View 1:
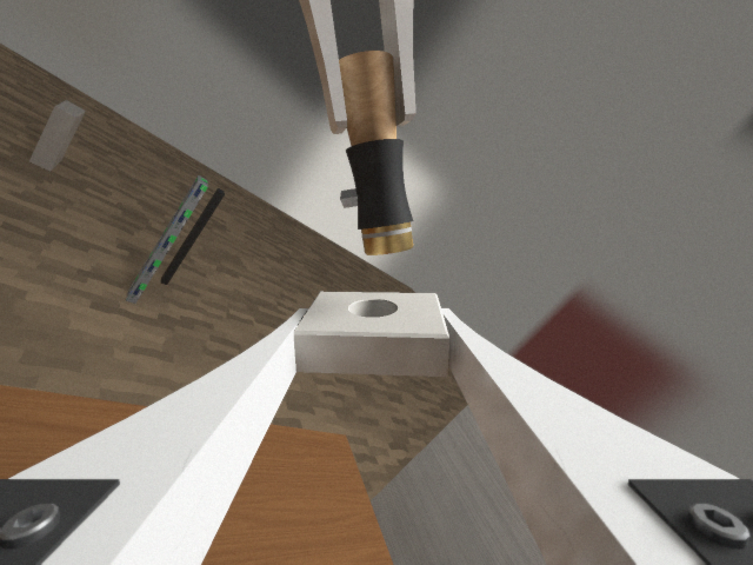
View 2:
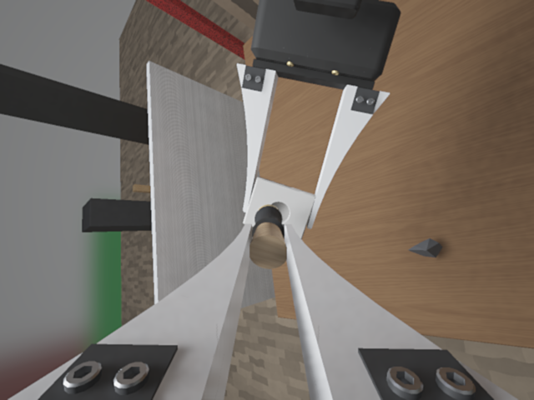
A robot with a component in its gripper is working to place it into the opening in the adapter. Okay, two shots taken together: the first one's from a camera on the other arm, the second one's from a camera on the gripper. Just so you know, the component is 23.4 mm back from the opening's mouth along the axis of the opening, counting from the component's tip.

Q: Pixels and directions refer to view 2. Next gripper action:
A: Swing the component's tail end 6.4° left and 7.8° up in the image, pivoting on its leading end. Move the component 6.4 mm right and 1.3 mm down in the image. Then slide it straight in.

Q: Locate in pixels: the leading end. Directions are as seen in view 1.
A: (389, 251)

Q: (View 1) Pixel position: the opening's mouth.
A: (373, 307)

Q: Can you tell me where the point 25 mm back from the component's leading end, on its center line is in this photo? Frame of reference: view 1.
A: (379, 184)

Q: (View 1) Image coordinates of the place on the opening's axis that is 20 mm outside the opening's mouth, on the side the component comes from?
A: (372, 259)

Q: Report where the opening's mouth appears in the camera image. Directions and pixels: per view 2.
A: (278, 212)

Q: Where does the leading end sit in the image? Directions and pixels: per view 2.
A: (268, 215)

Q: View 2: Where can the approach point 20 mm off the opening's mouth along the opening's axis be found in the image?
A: (276, 216)

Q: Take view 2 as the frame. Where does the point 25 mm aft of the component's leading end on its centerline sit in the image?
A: (268, 226)

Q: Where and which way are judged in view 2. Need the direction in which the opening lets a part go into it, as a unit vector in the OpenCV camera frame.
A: [0.13, -0.11, 0.99]

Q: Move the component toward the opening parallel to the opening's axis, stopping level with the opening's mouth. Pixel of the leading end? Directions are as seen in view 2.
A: (271, 211)

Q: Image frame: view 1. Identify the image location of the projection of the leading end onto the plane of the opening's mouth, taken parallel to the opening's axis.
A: (388, 307)

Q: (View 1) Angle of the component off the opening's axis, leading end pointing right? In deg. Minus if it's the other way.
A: 8.2

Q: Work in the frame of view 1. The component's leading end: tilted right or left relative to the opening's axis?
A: right
